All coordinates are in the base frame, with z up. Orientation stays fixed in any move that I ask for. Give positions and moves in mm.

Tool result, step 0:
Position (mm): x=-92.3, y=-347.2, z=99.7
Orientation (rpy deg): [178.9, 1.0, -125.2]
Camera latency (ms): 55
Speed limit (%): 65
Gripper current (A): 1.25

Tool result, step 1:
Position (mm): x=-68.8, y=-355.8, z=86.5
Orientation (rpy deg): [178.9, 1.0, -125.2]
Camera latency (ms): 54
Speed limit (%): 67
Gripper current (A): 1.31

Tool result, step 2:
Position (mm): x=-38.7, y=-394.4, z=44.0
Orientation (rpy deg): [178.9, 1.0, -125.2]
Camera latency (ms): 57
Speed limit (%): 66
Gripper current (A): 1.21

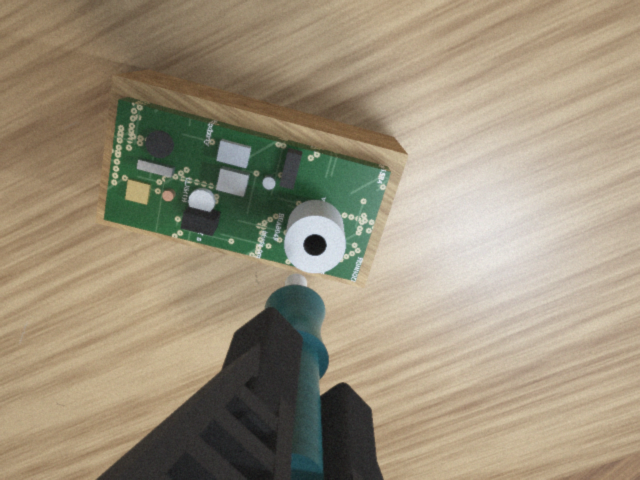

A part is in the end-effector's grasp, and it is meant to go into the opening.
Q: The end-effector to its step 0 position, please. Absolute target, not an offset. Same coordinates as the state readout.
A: x=-92.3, y=-347.2, z=99.7

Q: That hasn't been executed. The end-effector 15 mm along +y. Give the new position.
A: x=-38.7, y=-379.4, z=44.0

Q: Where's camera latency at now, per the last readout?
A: 57 ms
